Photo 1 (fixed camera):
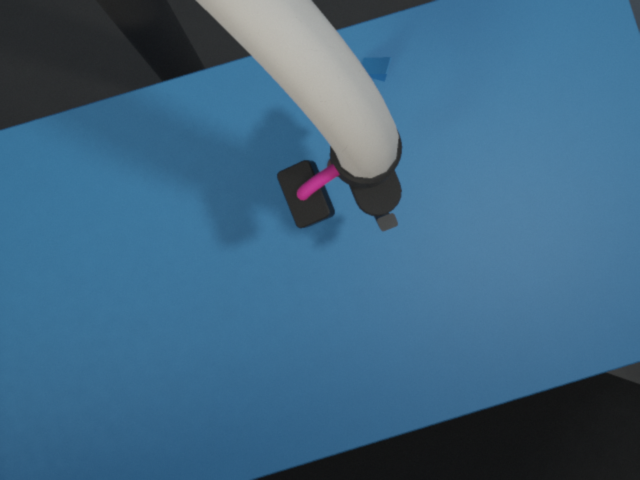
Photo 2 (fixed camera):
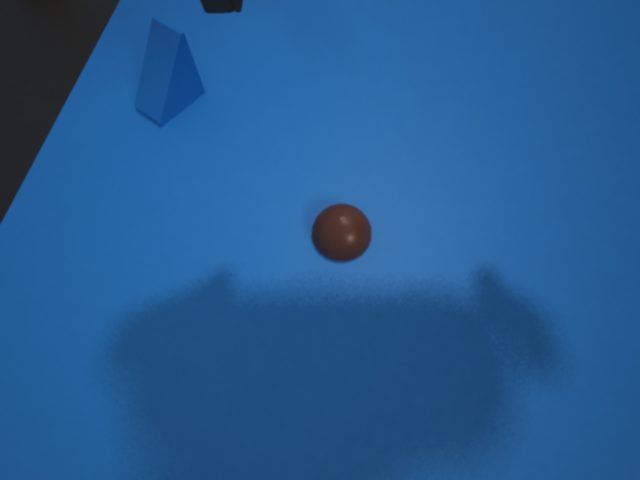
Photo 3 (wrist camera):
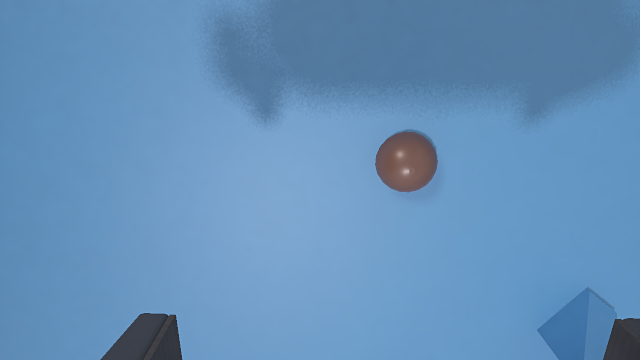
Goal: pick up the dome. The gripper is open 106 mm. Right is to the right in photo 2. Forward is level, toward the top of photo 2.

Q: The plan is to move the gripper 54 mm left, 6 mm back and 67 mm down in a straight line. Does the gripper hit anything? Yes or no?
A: No
